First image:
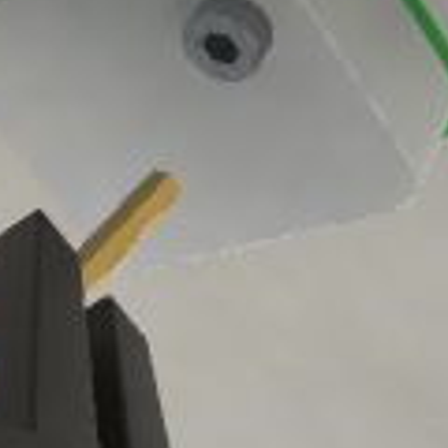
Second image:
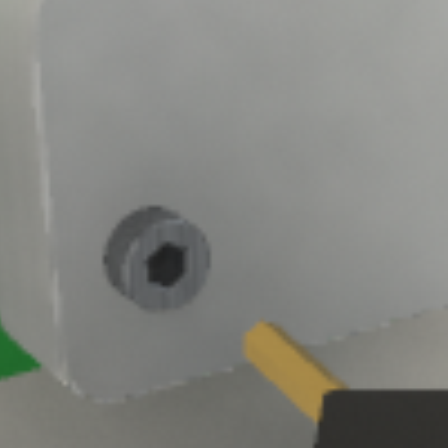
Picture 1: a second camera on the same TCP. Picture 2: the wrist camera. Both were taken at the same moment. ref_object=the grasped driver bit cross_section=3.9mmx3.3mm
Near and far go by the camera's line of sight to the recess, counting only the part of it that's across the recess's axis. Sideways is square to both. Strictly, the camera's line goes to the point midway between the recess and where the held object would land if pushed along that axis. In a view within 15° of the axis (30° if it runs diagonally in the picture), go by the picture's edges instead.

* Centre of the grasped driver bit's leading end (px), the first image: [164, 184]
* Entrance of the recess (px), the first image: [218, 50]
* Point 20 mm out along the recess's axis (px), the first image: [145, 164]
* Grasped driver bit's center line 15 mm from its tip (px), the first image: [85, 268]
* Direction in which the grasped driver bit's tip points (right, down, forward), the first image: [0.56, -0.55, 0.62]
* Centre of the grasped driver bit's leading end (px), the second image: [259, 339]
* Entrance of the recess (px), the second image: [169, 267]
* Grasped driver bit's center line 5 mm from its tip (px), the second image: [290, 367]
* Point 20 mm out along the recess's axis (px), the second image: [276, 336]
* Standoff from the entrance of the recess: 22 mm
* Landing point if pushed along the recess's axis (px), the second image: [140, 260]
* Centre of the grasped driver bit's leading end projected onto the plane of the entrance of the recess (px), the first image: [246, 53]
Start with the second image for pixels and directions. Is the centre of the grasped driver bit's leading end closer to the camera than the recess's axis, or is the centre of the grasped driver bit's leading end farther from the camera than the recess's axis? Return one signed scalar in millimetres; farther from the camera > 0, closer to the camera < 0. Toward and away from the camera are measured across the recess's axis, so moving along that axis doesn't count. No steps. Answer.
-3
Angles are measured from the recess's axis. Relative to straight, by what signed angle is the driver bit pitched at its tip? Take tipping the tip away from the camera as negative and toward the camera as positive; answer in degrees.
+6°
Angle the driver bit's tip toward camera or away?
away
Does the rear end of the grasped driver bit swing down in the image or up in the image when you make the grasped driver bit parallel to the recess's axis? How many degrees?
Up, 6°
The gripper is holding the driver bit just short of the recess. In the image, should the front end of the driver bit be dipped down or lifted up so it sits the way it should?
down
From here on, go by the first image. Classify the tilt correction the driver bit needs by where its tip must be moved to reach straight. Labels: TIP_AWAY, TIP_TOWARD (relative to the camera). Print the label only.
TIP_TOWARD
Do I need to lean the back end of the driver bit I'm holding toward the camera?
No.
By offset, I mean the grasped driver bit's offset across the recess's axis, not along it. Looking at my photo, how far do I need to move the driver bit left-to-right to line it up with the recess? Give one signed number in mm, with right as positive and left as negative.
-3 mm
